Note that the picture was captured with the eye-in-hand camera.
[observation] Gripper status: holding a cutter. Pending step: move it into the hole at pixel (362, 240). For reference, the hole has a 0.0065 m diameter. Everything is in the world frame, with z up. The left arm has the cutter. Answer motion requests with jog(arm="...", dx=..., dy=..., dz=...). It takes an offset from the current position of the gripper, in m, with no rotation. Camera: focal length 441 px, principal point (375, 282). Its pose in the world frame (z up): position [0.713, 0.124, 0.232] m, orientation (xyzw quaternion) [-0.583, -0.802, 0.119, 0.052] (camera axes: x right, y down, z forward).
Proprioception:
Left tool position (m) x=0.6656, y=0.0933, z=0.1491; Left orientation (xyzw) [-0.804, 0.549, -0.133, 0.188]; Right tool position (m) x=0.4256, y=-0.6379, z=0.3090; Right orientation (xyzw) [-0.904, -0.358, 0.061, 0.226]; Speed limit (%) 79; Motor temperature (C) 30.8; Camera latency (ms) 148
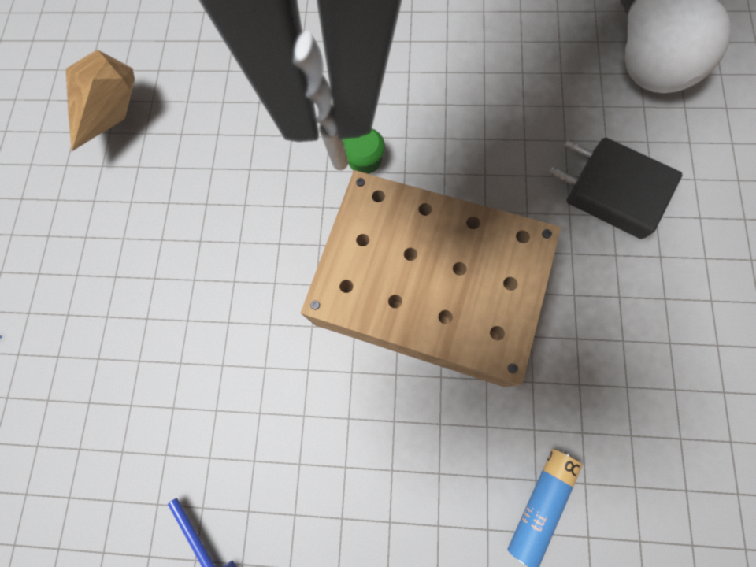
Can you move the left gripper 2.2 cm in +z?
jog(arm="left", dx=0.0000, dy=0.0000, dz=0.0220)
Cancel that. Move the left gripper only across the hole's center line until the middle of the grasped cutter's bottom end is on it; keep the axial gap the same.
jog(arm="left", dx=-0.0077, dy=-0.0036, dz=0.0000)
